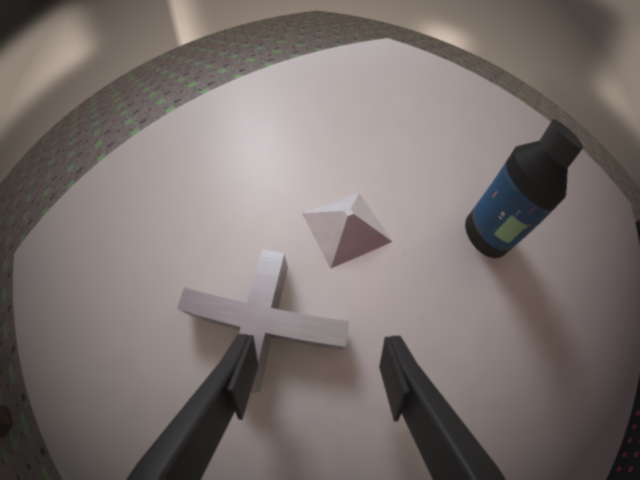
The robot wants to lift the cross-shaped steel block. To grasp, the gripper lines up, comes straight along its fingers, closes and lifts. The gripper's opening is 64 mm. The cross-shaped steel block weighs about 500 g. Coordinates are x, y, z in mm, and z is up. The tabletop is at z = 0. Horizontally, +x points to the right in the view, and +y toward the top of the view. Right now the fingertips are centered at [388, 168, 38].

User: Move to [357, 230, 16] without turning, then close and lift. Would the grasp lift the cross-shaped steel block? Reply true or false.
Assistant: true

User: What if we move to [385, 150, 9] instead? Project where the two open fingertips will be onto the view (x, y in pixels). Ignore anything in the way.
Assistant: [260, 382] and [365, 384]

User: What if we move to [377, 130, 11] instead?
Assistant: [246, 411] and [354, 416]

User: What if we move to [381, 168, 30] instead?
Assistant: [246, 351] and [365, 354]

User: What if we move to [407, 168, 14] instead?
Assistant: [295, 355] and [400, 353]

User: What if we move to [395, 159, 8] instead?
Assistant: [277, 368] and [380, 368]

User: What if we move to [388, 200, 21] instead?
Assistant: [266, 300] and [371, 301]
